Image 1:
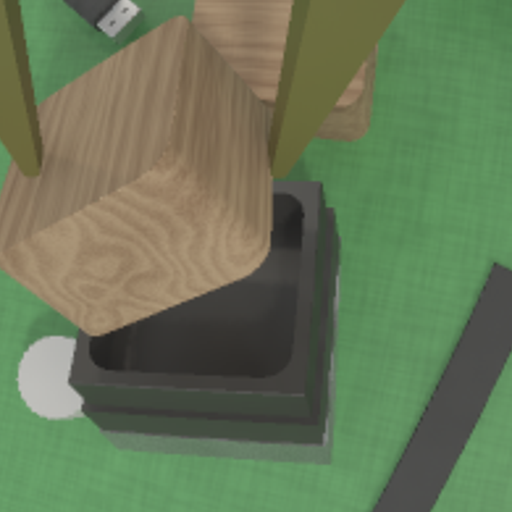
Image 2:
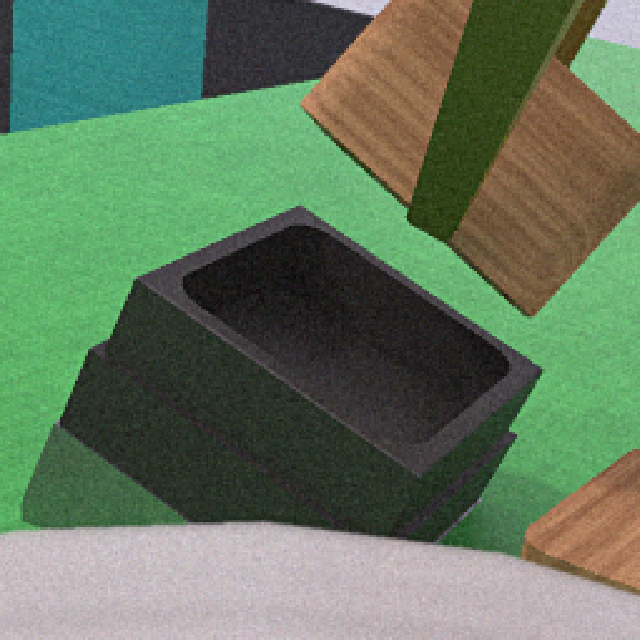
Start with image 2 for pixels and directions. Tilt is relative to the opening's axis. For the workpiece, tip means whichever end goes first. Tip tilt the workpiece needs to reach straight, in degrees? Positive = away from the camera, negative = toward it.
+24°
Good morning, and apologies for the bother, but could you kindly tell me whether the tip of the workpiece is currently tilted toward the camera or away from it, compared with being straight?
Toward
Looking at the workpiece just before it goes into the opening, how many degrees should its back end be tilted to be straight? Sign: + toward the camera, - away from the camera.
+24°
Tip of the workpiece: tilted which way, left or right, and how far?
15° to the left
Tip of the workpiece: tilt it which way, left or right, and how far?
15° to the right
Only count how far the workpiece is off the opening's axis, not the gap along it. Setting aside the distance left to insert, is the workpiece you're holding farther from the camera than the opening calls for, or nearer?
Nearer
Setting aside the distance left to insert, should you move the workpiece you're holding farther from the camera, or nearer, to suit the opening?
Farther
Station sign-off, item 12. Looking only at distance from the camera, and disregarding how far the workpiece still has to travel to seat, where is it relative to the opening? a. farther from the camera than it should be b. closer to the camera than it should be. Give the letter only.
b
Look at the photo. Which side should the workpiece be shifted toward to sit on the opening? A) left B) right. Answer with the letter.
A
